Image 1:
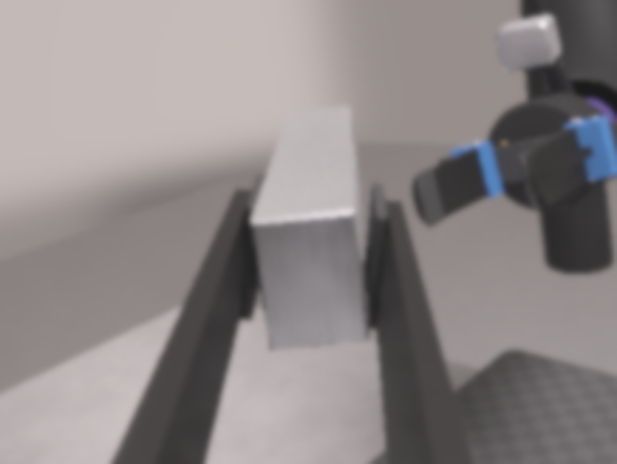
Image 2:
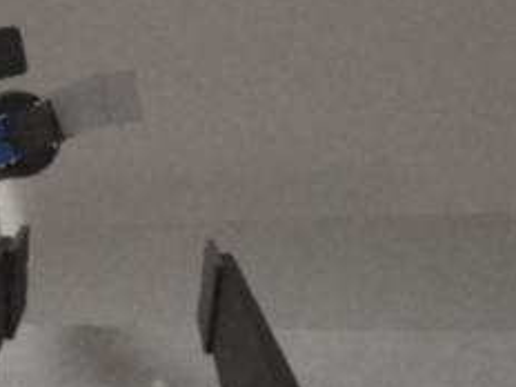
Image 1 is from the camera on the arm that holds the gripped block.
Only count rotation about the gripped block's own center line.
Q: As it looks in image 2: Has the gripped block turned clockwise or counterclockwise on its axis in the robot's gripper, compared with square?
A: Clockwise
